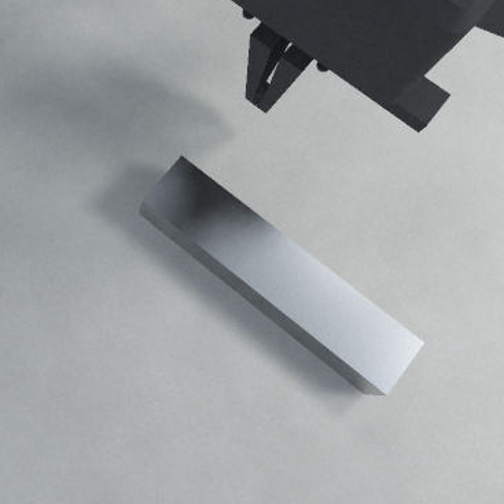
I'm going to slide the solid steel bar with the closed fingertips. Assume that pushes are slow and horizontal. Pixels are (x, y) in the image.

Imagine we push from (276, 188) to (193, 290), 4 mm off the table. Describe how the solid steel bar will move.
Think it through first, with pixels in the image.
In the image, it goes mostly down.
The center of mass is at (272, 274). Projected to the push's height, it's at (268, 276).
The push's line passes left of the center of mass.
Pushing down, left of the center of mass, turns it counterclockwise.
Answer: It slides, and turns counterclockwise by about 40° (seen from above).
